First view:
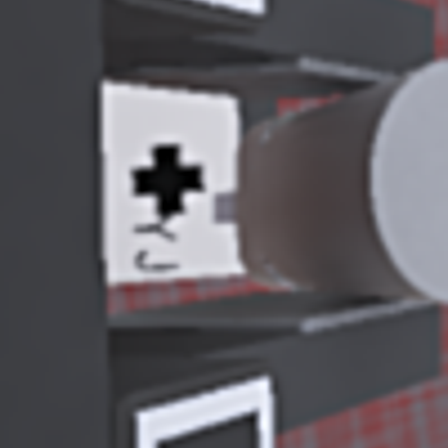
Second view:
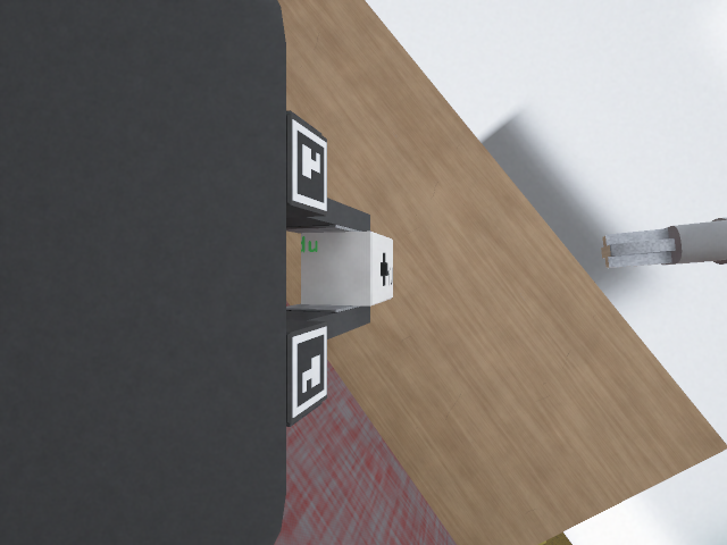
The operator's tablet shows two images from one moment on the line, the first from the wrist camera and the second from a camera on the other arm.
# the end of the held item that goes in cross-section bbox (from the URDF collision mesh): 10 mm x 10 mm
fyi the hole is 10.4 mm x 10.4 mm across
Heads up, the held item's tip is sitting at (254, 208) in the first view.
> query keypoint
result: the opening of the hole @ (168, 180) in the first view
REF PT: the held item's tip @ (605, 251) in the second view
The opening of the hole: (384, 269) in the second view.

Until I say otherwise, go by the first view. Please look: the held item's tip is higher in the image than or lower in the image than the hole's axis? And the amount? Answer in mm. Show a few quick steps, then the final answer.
Leading end at (254, 208), hole at (168, 180)
Gap along the axis ≈ 67.5 mm
Pushed straight in, it lands at (204, 206)
Its miss has a component of 26.1 px toward the bottom of the picture
Scale that way ≈ 6.44 px/mm
Offset = 26.1 / 6.44 = 4.1 mm
Final answer: lower, 4.1 mm
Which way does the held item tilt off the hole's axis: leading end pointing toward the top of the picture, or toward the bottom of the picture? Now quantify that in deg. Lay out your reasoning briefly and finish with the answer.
Leading end at (254, 208)
50 mm back along its center line: (376, 192)
If it were straight, that would be at (324, 212)
The difference has a component of 19.5 px toward the top of the picture
At about 11.94 px/mm, that's 19.5 / 11.94 = 1.6 mm
Its rear end leans asin(1.6 / 50) = 2° that way, so its leading end points toward the bottom of the picture
Final answer: down, 2°
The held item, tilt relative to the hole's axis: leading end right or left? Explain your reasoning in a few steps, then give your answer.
Leading end at (254, 208)
50 mm back along its center line: (376, 192)
If it were straight, that would be at (324, 212)
The difference has a component of 52.2 px right
At about 11.76 px/mm, that's 52.2 / 11.76 = 4.4 mm
Its rear end leans asin(4.4 / 50) = 5° that way, so its leading end points left
Final answer: left
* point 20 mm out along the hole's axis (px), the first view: (176, 178)
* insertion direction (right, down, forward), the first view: [-0.20, -0.01, 0.98]
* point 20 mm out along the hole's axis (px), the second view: (444, 269)
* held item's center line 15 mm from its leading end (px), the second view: (663, 246)
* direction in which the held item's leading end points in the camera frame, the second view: [-0.95, 0.09, 0.30]
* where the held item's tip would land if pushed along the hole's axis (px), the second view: (387, 254)
